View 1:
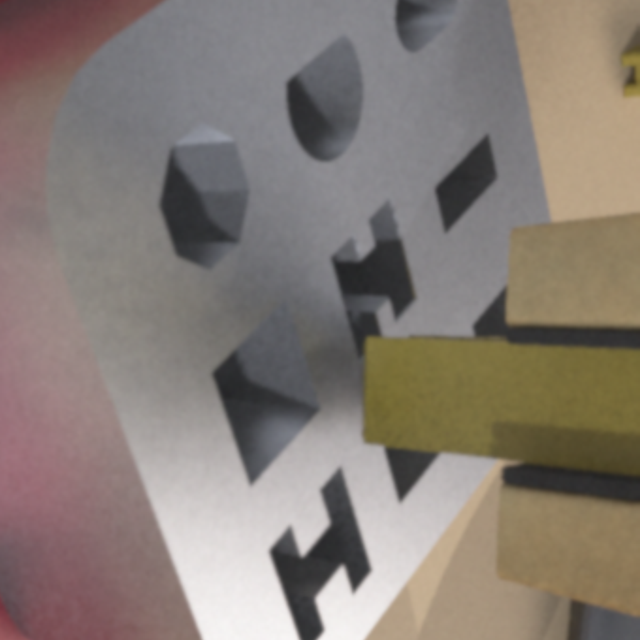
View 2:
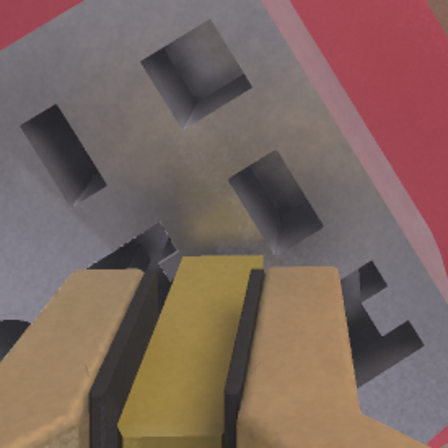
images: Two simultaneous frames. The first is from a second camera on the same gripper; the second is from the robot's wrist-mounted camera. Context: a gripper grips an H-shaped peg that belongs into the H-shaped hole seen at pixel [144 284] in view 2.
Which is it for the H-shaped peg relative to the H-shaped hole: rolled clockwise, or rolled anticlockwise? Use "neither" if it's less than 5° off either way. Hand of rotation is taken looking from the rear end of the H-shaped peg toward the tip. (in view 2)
Clockwise

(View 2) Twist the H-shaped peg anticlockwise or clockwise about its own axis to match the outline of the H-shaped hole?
Anticlockwise

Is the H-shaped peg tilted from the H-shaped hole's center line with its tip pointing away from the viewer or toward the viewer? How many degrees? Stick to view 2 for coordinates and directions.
Toward, 2°

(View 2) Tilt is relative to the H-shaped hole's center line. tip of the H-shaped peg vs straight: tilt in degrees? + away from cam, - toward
-2°
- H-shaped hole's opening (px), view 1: [375, 279]
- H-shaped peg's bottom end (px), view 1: [388, 387]
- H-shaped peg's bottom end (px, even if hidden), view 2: [224, 292]
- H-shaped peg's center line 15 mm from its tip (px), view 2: [205, 363]
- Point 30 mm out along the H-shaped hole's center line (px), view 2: [78, 440]
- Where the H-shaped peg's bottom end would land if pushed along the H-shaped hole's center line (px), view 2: [225, 284]
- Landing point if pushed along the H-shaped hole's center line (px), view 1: [368, 385]
